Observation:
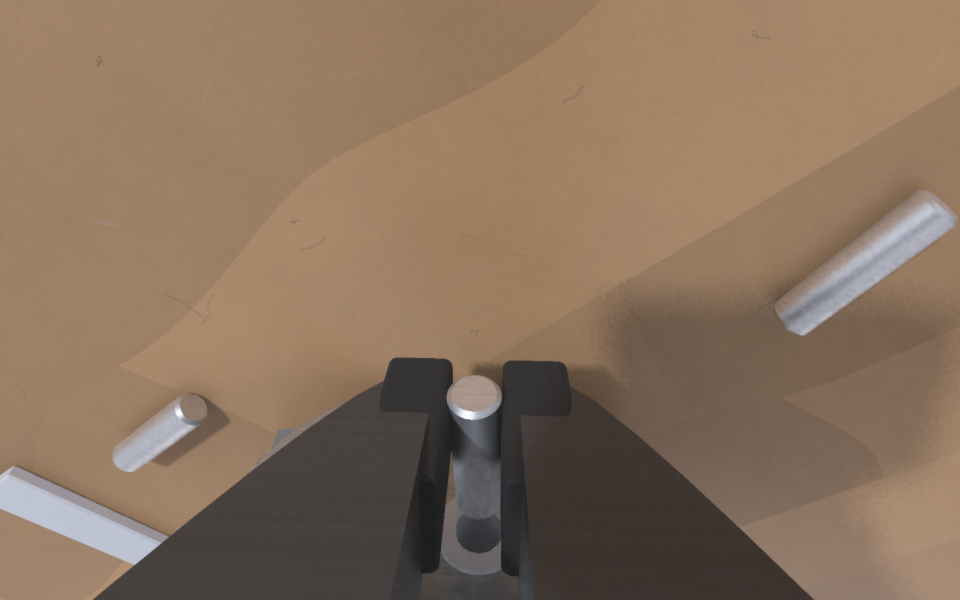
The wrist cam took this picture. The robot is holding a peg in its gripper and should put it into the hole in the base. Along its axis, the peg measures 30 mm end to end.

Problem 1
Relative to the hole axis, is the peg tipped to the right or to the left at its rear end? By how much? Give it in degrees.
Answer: left, 2 degrees
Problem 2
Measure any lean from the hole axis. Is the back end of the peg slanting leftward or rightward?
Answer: It slants leftward.
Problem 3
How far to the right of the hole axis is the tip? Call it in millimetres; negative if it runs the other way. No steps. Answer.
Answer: 0
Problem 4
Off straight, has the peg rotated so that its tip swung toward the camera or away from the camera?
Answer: Away from the camera
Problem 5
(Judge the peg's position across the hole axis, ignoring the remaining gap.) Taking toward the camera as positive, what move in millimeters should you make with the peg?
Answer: 3 mm
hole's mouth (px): (478, 529)
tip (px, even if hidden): (478, 500)
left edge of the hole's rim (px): (455, 528)
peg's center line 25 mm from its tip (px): (475, 414)
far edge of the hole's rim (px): (479, 507)
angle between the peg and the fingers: 70 degrees
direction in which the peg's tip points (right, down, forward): [0.02, 0.71, 0.70]
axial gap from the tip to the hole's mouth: 5 mm
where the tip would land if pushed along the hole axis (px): (478, 513)
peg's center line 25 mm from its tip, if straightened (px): (479, 410)
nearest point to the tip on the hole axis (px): (479, 515)
